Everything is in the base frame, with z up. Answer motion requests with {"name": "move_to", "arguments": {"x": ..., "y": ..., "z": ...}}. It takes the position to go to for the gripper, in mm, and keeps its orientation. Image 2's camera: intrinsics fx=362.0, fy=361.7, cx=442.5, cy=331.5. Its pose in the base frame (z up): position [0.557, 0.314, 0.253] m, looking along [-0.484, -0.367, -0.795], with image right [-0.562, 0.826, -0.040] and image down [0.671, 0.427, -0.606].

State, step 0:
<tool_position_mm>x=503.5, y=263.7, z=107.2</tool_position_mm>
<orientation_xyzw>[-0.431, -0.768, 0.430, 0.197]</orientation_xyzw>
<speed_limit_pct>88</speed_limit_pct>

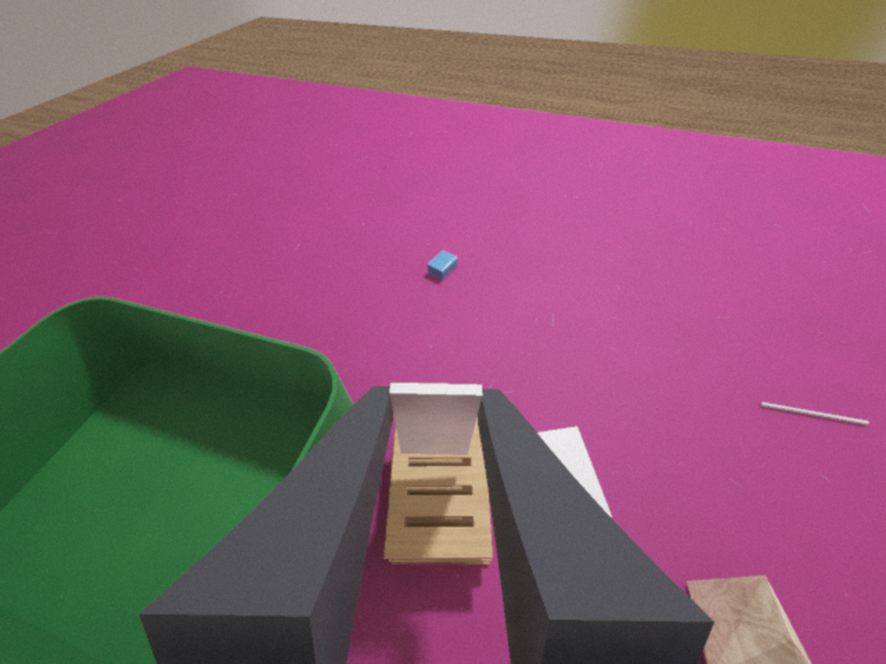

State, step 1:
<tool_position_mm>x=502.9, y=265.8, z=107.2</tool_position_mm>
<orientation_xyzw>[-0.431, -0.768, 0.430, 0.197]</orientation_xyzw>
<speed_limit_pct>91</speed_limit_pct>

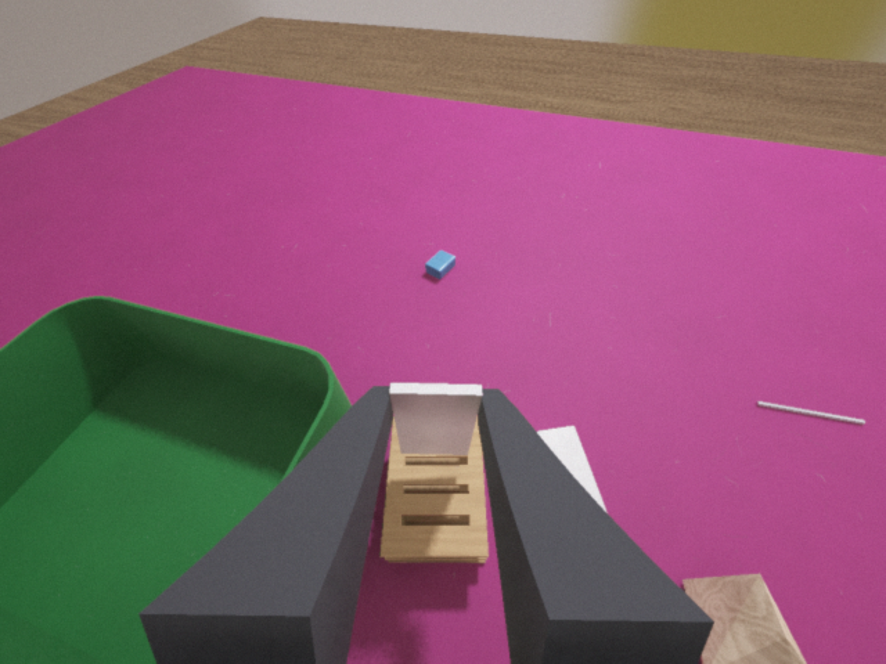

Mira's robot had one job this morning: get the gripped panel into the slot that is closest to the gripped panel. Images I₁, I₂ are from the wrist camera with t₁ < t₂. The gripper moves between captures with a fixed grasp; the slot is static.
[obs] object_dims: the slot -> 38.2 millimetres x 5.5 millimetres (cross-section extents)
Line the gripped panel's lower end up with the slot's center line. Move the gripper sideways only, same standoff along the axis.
{"name": "move_to", "arguments": {"x": 502.9, "y": 265.8, "z": 107.2}}

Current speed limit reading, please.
91%
